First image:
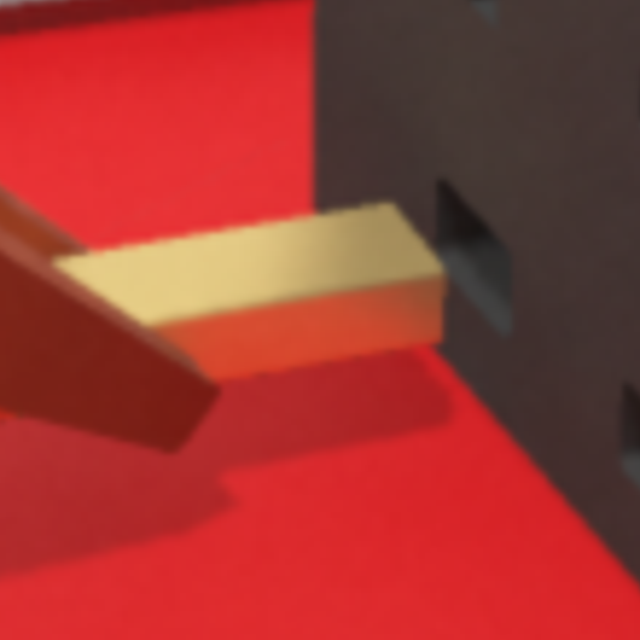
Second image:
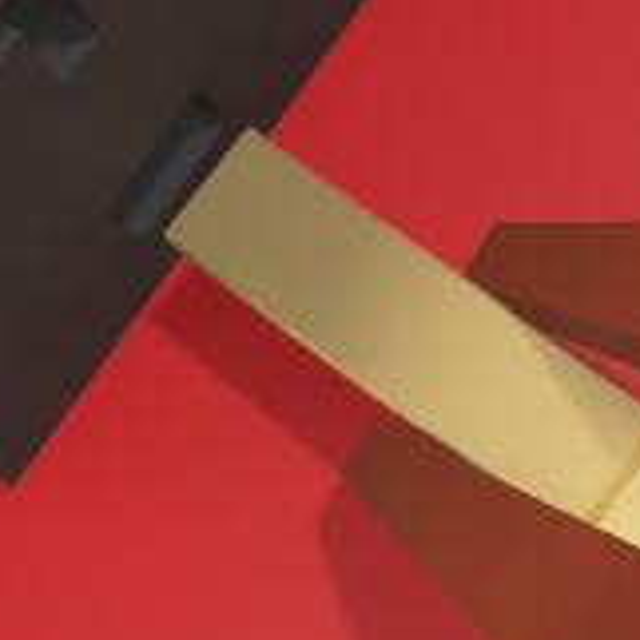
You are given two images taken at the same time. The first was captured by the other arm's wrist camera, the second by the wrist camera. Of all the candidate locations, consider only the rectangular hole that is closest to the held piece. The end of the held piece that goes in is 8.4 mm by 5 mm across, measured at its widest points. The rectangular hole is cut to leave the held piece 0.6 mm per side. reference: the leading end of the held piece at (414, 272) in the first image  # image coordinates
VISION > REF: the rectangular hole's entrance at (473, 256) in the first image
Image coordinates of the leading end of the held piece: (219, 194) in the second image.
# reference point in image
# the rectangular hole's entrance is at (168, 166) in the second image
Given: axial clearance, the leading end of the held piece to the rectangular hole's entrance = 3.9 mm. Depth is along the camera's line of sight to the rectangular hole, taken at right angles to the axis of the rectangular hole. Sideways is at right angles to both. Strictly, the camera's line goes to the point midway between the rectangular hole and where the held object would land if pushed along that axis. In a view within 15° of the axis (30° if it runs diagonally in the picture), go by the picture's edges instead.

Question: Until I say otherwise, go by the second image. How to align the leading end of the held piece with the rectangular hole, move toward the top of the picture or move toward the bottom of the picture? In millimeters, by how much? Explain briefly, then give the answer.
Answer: Tip at (219, 194), rectangular hole at (168, 166)
Gap along the axis ≈ 3.9 mm
Pushed straight in, it lands at (169, 162)
Its miss has a component of 4.1 px toward the top of the picture
Scale that way ≈ 16.48 px/mm
Offset = 4.1 / 16.48 = 0.2 mm
Final answer: down, 0.2 mm
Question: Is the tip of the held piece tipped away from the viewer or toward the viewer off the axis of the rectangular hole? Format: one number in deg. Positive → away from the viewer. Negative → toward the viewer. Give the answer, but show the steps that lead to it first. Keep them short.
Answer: Tip at (219, 194)
20 mm back along its center line: (482, 384)
If it were straight, that would be at (500, 365)
The difference has a component of 4.4 px toward the viewer
At about 4.45 px/mm, that's 4.4 / 4.45 = 1.0 mm
Its back end leans asin(1.0 / 20) = 3° that way, so its tip points away from the viewer
Final answer: 3
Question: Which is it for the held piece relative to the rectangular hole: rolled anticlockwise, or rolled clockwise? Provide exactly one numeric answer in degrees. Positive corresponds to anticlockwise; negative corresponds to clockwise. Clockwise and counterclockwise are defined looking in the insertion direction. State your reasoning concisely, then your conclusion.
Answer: Across its tip, its midline runs from (176, 249) to (263, 139)
Matched to the rectangular hole, that would run from (174, 248) to (264, 140)
So it's rolled about 3° anticlockwise
Final answer: 3
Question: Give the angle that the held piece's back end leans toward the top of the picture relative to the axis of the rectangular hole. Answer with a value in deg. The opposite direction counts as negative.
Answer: -4
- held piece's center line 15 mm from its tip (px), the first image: (167, 315)
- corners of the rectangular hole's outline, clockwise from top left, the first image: (437, 170), (514, 254), (510, 344), (434, 259)
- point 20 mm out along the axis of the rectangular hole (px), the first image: (155, 339)
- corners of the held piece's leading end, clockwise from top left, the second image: (250, 124), (275, 153), (190, 261), (161, 236)
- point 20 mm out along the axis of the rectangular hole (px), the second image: (441, 335)
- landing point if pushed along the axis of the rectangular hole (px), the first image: (475, 256)
